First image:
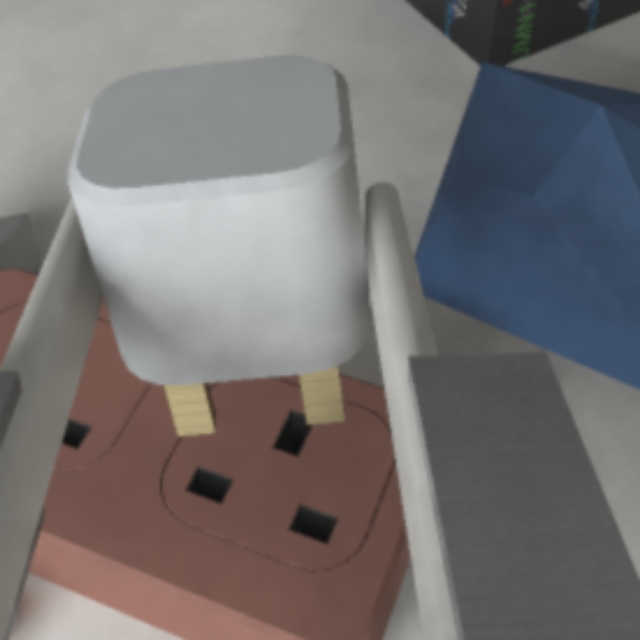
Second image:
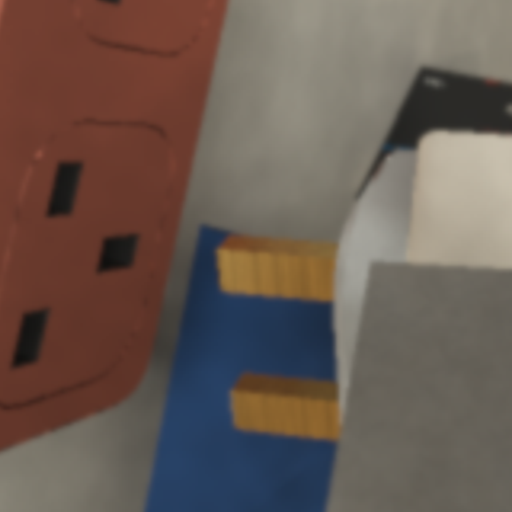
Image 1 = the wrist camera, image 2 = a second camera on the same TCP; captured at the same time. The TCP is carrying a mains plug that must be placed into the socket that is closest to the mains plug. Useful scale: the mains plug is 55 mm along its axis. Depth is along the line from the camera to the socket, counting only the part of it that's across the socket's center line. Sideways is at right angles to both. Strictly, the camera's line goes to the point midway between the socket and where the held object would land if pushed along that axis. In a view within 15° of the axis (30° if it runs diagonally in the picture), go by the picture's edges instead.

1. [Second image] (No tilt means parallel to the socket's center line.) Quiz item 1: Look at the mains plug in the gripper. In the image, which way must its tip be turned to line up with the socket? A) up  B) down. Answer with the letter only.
A
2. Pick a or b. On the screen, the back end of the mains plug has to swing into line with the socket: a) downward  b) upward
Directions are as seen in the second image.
a
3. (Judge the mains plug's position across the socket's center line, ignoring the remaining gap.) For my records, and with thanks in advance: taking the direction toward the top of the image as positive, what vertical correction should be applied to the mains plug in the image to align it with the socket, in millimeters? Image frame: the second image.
-1.0 mm
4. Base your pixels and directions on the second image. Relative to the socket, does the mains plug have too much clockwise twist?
No.
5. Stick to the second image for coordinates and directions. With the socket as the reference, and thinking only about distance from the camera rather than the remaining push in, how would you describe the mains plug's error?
Closer to the camera than the target
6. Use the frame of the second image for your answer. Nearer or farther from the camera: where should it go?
farther
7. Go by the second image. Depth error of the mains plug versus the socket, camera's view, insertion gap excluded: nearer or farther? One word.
nearer
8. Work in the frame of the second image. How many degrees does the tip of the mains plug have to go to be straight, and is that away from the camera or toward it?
3.9°, away from the camera
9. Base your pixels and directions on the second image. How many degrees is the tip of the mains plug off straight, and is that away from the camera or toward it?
3.9°, toward the camera
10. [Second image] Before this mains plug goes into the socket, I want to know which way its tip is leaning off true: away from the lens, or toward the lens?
Toward the lens
